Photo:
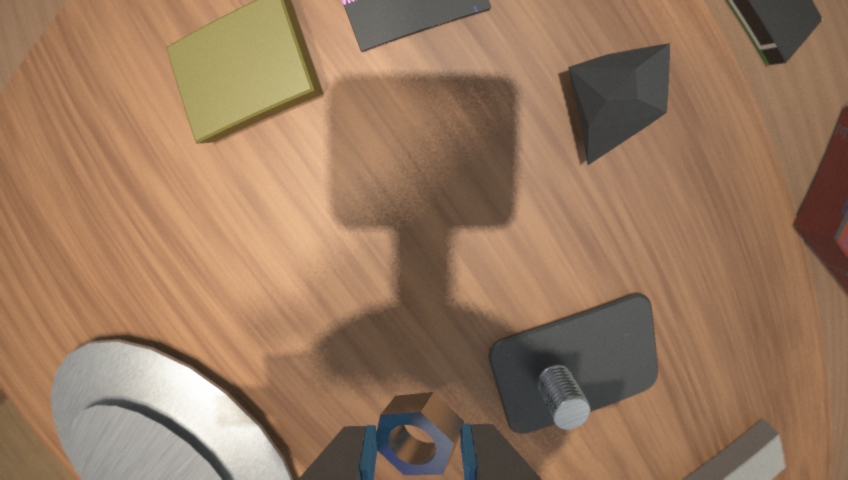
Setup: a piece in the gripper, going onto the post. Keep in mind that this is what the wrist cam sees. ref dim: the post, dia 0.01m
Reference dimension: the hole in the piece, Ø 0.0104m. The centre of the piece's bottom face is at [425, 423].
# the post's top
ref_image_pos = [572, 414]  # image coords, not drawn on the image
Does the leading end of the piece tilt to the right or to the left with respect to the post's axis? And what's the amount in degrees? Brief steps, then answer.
Leading end at [425, 423]
10 mm back along its center line: [409, 449]
If it were straight, that would be at [425, 452]
The difference has a component of 15.3 px to the left
At about 4.86 px/mm, that's 15.3 / 4.86 = 3.1 mm
Its tail end leans asin(3.1 / 10) = 18° that way, so its leading end points to the right
So: right, 18 deg
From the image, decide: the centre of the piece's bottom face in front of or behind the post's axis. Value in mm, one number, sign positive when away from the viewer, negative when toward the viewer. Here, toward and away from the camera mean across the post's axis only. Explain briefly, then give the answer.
Leading end at [425, 423], post at [572, 414]
Gap along the axis ≈ 4.7 mm
Pushed straight on, it lands at [425, 411]
Its miss has a component of 43.1 px toward the viewer
Scale that way ≈ 3.33 px/mm
Offset = 43.1 / 3.33 = 12.9 mm
So: -12.9
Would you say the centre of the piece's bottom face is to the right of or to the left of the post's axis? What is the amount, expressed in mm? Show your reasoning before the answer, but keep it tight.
Leading end at [425, 423], post at [572, 414]
Gap along the axis ≈ 4.7 mm
Pushed straight on, it lands at [425, 411]
Its miss has a component of 142.2 px to the left
Scale that way ≈ 4.29 px/mm
Offset = 142.2 / 4.29 = 33.1 mm
So: left, 33.1 mm
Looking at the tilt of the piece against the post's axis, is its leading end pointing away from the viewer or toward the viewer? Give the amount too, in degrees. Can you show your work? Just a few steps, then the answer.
Leading end at [425, 423]
10 mm back along its center line: [409, 449]
If it were straight, that would be at [425, 452]
The difference has a component of 4.7 px toward the viewer
At about 3.79 px/mm, that's 4.7 / 3.79 = 1.2 mm
Its tail end leans asin(1.2 / 10) = 7° that way, so its leading end points away from the viewer
So: away, 7 deg
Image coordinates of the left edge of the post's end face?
[553, 420]
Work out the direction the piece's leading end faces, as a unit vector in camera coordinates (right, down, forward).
[0.33, -0.19, 0.93]
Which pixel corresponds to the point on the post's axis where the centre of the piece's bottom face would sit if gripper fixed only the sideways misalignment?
[578, 425]
